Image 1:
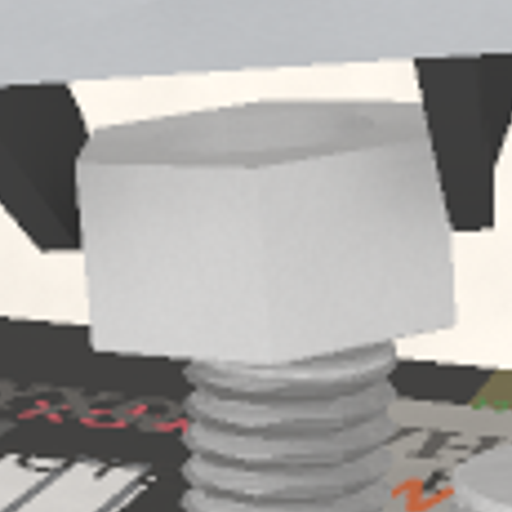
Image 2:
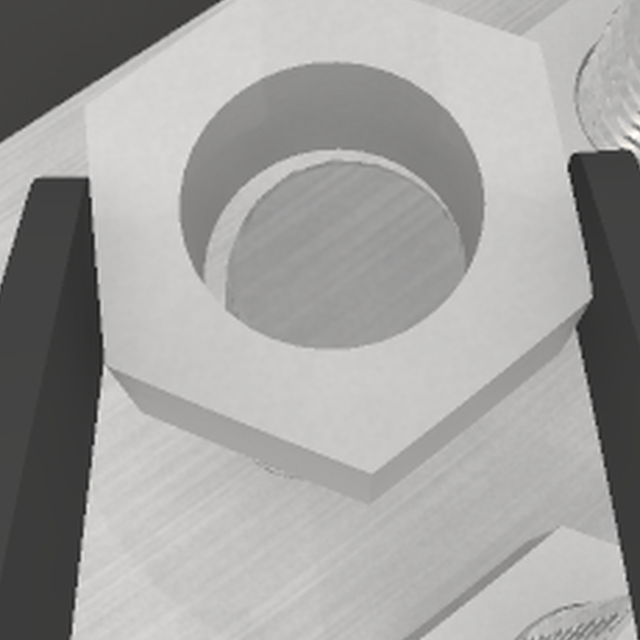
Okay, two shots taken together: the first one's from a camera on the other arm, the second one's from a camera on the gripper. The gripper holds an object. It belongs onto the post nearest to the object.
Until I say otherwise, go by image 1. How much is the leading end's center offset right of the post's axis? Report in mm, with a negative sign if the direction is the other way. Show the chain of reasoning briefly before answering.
Leading end at (275, 314), post at (291, 337)
Gap along the axis ≈ 2.7 mm
Pushed straight on, it lands at (274, 338)
Its miss has a component of 16.5 px left
Scale that way ≈ 9.06 px/mm
Offset = 16.5 / 9.06 = 1.8 mm
Final answer: -1.8
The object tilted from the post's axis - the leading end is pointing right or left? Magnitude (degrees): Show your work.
Leading end at (275, 314)
20 mm back along its center line: (261, 134)
If it were straight, that would be at (279, 134)
The difference has a component of 18.2 px left
At about 9.28 px/mm, that's 18.2 / 9.28 = 2.0 mm
Its tail end leans asin(2.0 / 20) = 6° that way, so its leading end points right
Final answer: Right, 6 degrees
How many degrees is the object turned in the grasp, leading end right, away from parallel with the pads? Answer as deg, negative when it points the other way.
0
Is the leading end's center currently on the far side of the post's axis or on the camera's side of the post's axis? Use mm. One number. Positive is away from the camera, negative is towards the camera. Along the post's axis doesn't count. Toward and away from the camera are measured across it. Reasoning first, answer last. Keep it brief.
Image 1: leading end at (275, 314), post at (291, 337)
Image 2: leading end at (335, 271), post at (351, 271)
Let g be the gap along the axis, d the offset away from image 1's camera, and s the offset to the right in image 1
s ≈ -1.8 mm
In image 1 it looks 2.5 mm out along the axis: 0.97 g + 0.26 d = 2.5
In image 2 it looks -0.4 mm out along the axis: 0.29 g + 0.85 d + 0.43 s = -0.4
Solving: g = 2.7 mm, d = -0.5 mm
Final answer: -0.5
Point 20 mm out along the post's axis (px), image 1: (296, 159)
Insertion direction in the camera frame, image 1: [-0.01, 0.96, 0.28]
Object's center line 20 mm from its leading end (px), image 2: (331, 202)
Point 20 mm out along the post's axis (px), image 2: (374, 204)
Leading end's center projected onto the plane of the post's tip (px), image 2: (332, 279)
